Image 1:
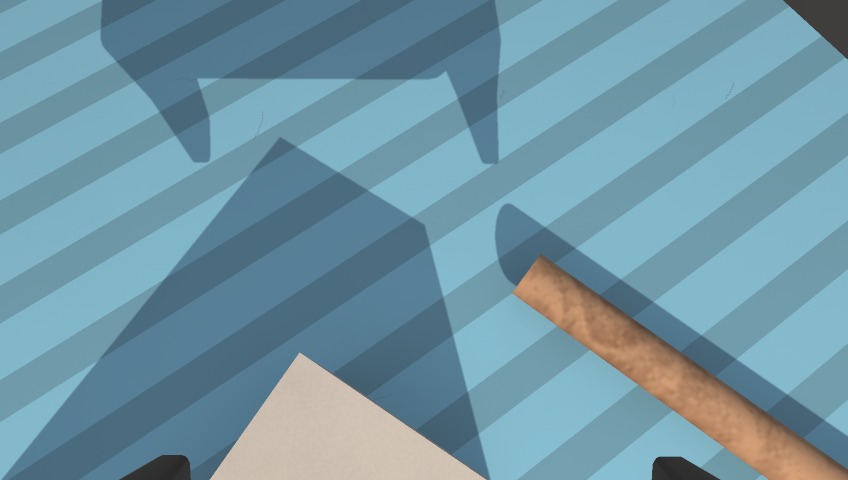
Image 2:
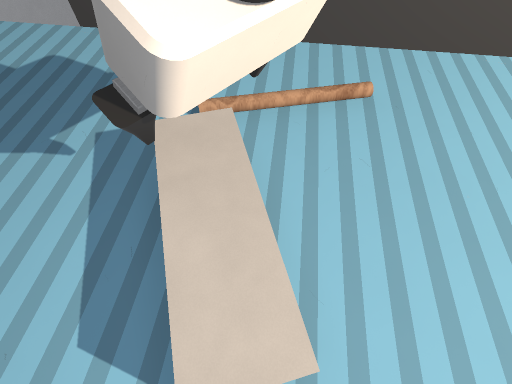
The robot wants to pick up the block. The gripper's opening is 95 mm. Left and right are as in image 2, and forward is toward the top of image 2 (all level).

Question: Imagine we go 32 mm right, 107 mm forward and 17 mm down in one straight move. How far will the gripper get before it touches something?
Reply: All the way
